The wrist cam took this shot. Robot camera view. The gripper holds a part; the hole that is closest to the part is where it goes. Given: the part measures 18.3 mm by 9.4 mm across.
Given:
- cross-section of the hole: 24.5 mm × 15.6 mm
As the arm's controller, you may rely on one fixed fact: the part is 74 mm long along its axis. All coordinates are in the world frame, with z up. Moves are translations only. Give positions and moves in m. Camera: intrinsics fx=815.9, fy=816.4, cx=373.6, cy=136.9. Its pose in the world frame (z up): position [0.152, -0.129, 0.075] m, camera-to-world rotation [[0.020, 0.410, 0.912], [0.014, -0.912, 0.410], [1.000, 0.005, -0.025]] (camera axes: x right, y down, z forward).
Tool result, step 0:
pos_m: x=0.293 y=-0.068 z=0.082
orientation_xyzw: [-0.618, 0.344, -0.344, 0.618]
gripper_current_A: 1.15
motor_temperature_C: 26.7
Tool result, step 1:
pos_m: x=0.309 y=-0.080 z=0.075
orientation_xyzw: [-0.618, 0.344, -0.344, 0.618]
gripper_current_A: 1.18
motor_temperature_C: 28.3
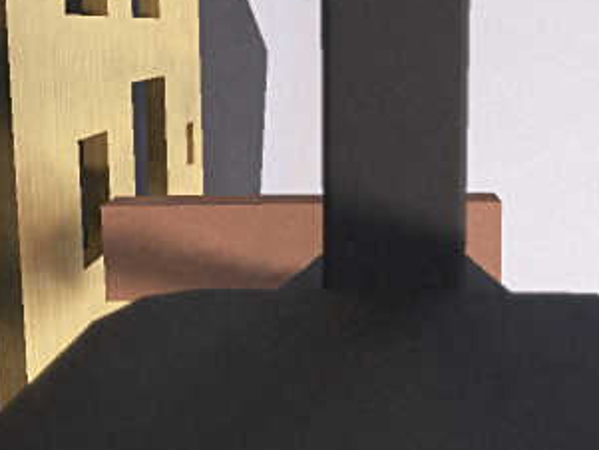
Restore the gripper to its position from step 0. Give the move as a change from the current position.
x=-0.016 y=0.012 z=0.007
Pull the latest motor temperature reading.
28.3 C
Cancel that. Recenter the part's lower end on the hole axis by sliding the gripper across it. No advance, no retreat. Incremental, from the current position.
x=-0.002 y=0.010 z=0.000
